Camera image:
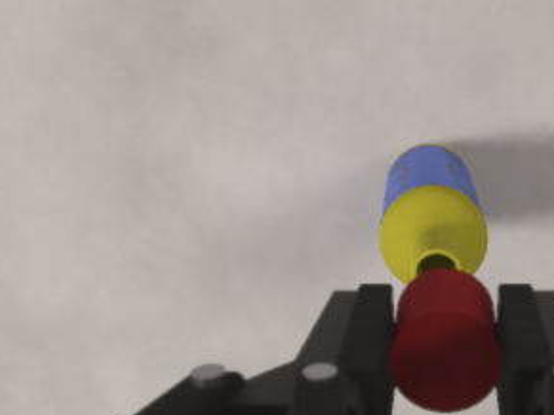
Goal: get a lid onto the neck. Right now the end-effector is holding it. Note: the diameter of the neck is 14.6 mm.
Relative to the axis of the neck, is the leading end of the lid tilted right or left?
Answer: right

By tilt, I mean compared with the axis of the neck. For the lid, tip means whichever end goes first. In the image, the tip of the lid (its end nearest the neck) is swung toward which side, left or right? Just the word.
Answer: right

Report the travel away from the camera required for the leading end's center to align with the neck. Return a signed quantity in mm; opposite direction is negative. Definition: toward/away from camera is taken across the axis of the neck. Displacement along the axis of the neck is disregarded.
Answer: 14.0

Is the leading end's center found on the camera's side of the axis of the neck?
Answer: yes
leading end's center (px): (445, 314)
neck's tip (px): (436, 274)
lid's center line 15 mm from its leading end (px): (445, 346)
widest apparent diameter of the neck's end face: 52 px
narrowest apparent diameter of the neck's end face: 49 px
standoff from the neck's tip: 62.8 mm
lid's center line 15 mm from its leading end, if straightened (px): (448, 346)
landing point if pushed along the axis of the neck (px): (436, 225)
